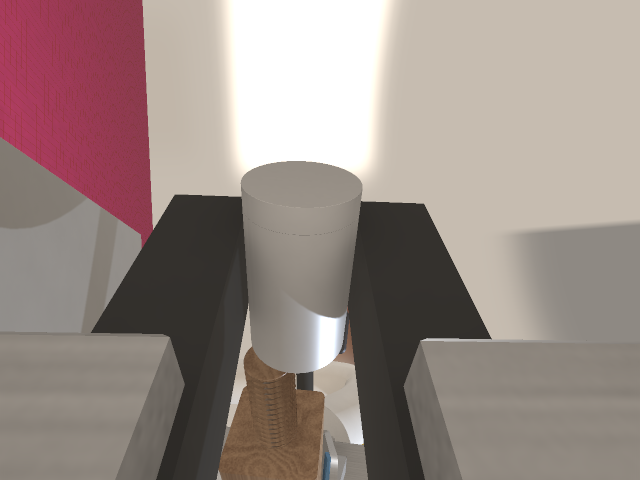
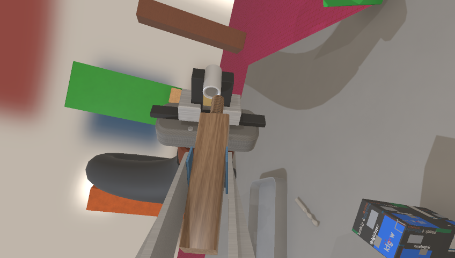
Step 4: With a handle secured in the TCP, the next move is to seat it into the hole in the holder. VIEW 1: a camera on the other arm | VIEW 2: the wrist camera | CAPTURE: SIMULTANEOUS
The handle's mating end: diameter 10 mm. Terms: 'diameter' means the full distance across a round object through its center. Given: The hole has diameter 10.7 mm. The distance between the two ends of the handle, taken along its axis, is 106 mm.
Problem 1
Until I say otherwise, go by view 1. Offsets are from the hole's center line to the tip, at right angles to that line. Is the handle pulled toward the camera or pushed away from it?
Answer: pushed
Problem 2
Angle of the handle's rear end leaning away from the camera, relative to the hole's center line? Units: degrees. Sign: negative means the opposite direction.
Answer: -1
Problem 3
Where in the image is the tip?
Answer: (268, 357)
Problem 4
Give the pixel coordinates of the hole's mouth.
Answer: (297, 336)
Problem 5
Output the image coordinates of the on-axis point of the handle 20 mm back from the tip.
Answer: (275, 419)
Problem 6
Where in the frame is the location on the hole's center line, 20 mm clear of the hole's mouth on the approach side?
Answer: (295, 408)
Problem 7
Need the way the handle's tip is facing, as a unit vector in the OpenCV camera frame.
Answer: [0.01, -0.86, -0.51]
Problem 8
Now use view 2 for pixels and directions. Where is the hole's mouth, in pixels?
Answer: (211, 92)
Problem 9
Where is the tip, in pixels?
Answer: (218, 99)
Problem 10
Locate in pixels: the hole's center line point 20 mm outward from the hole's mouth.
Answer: (210, 111)
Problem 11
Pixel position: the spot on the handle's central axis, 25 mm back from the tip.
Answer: (215, 124)
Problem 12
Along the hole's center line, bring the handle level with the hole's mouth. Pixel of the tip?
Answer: (218, 89)
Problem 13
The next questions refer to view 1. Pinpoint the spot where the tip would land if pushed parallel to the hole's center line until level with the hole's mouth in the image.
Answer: (267, 317)
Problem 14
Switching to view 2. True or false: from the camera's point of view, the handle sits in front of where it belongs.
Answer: True
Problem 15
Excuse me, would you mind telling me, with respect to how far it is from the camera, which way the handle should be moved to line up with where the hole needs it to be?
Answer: Farther from the camera
